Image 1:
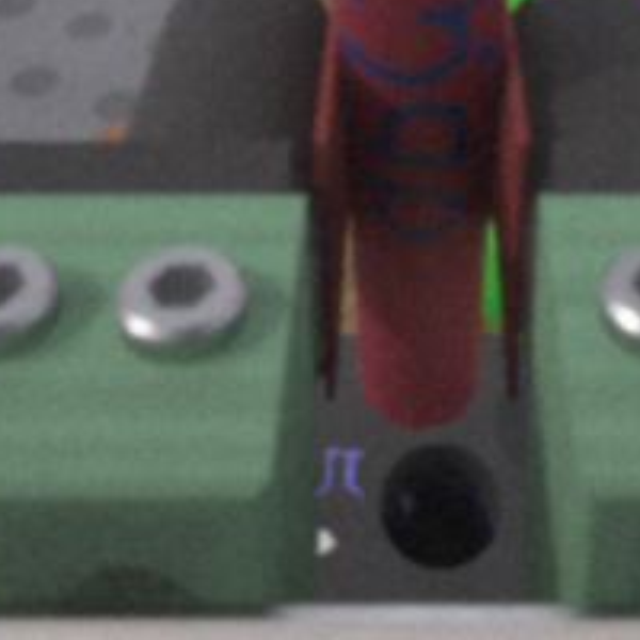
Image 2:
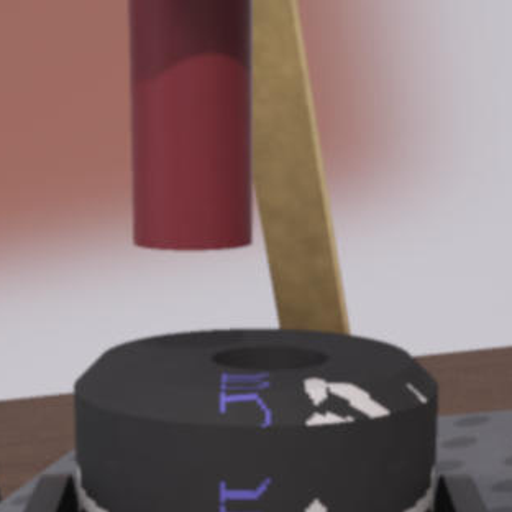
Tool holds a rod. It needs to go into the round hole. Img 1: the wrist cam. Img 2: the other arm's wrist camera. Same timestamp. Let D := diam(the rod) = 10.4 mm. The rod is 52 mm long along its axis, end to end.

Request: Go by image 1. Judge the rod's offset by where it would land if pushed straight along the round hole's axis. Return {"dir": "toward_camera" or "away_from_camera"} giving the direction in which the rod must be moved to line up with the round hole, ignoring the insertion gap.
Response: {"dir": "toward_camera"}

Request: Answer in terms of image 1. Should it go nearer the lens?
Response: Yes

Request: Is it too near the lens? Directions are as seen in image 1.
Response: No

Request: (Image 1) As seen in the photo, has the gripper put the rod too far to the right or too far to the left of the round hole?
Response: It has put it too far to the left.

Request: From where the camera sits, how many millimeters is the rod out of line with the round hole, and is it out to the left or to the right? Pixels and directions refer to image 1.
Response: 2.0 mm, to the left

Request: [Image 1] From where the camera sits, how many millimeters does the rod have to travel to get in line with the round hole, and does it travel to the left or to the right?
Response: 2.0 mm, to the right
